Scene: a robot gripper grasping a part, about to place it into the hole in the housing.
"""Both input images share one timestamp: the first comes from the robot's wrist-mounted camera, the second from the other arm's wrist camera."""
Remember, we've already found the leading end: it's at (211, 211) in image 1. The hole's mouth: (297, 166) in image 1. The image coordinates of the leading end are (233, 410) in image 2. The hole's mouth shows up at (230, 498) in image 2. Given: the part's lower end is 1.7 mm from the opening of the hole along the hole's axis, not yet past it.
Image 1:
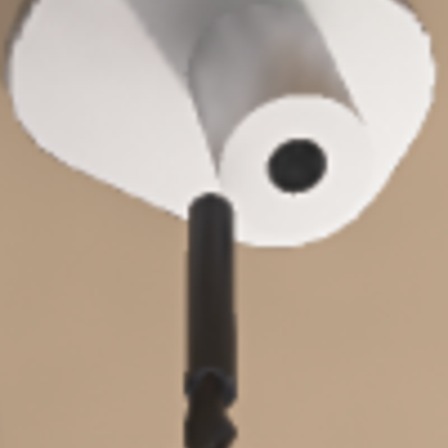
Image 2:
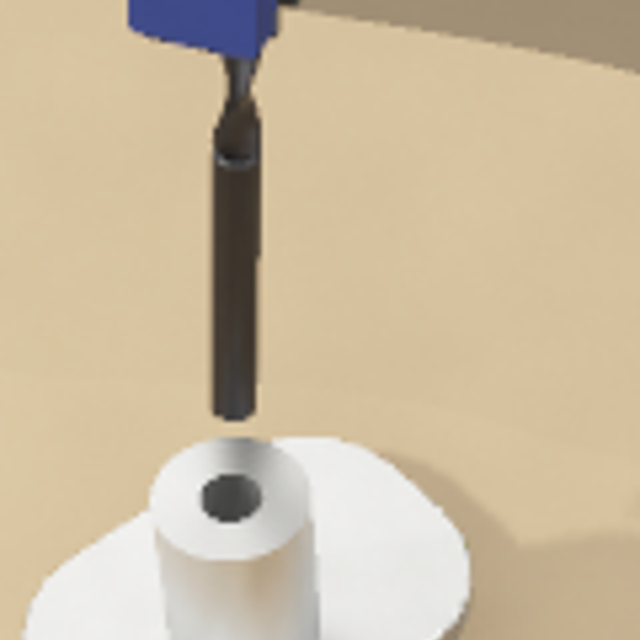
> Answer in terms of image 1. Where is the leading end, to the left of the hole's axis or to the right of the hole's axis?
Left

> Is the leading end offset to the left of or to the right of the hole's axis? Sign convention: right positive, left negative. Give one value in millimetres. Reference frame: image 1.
-7.7

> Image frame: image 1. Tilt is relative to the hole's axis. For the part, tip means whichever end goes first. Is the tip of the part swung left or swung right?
It's swung right.

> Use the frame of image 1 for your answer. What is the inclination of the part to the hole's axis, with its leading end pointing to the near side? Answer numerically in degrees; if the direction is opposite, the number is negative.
-4
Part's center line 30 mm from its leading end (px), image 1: (211, 437)
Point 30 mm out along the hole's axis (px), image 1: (383, 385)
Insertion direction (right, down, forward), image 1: [-0.17, -0.28, 0.94]
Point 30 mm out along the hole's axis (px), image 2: (202, 225)
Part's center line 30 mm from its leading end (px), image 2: (237, 93)
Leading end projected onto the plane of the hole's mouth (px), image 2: (234, 424)
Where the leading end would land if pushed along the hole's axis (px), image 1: (207, 200)

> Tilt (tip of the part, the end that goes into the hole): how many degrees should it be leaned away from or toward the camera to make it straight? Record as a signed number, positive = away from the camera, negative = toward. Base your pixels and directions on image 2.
8°

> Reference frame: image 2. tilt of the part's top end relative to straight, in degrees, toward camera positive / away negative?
-8°

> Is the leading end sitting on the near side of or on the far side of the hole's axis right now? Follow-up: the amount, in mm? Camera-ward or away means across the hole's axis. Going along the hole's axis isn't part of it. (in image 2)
Far side, 7.6 mm

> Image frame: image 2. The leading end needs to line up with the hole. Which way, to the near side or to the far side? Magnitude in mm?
Near side, 7.6 mm

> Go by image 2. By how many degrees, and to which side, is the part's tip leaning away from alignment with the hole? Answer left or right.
5 degrees, left

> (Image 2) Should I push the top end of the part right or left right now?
Left
